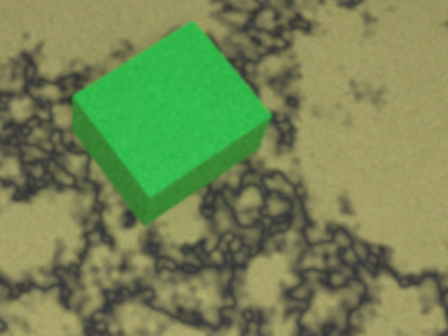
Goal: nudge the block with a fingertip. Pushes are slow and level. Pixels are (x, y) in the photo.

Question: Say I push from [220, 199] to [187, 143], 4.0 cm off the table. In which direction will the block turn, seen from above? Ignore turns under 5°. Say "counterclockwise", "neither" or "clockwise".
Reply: neither
